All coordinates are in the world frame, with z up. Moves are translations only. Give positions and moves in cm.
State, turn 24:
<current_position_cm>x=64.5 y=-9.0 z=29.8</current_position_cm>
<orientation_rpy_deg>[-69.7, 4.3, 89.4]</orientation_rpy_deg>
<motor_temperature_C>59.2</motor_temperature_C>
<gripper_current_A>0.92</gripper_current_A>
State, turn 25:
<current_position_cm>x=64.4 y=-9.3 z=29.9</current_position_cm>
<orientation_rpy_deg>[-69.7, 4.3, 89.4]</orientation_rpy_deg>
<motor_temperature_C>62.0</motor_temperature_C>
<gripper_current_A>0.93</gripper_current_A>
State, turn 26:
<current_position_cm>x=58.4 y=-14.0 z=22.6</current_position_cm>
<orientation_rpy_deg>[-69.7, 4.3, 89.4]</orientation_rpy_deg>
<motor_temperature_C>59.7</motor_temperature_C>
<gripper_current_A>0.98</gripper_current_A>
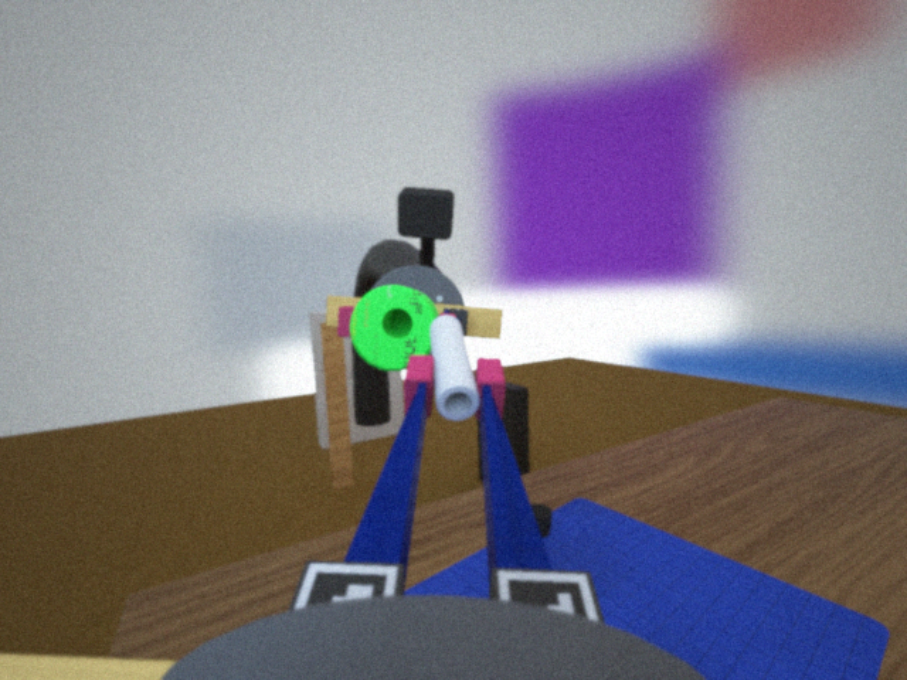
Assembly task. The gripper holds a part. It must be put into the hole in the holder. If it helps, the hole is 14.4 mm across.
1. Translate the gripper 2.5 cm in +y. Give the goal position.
x=58.4 y=-11.5 z=22.6
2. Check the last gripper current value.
0.98 A
